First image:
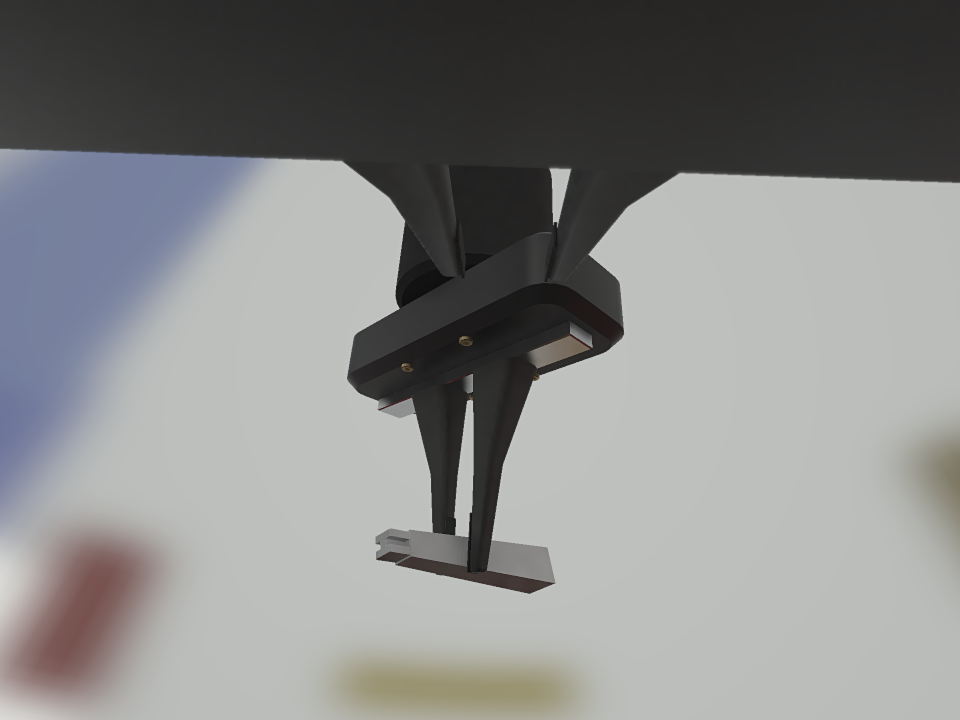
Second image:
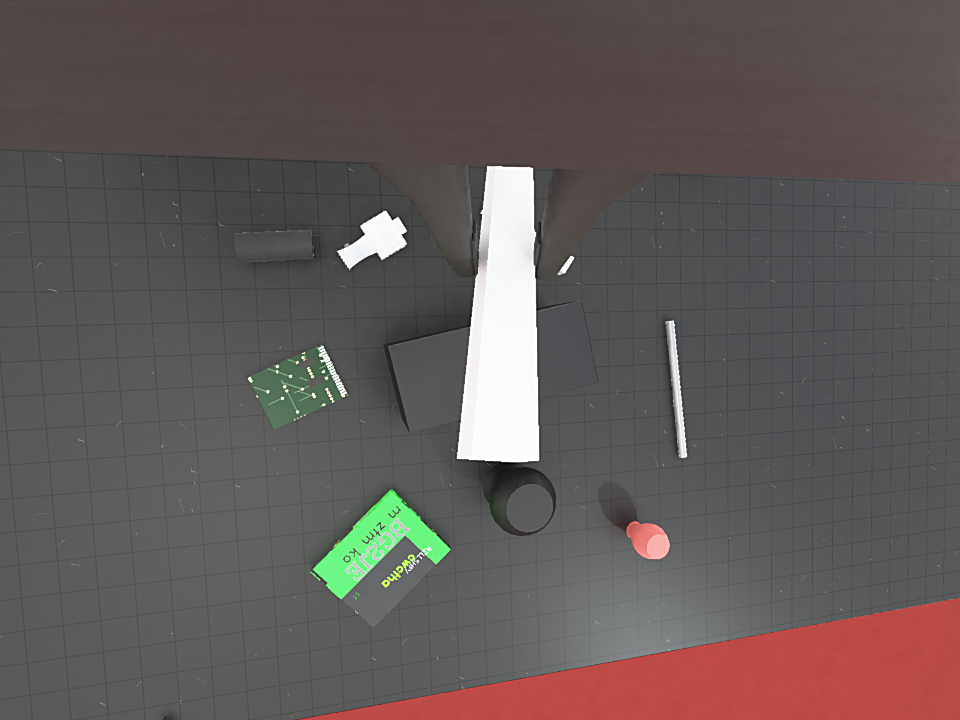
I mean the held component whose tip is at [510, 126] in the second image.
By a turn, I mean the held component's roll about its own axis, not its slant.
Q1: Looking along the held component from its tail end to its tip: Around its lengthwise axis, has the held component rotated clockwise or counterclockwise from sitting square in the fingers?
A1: Clockwise
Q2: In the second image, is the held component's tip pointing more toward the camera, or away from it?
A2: Away
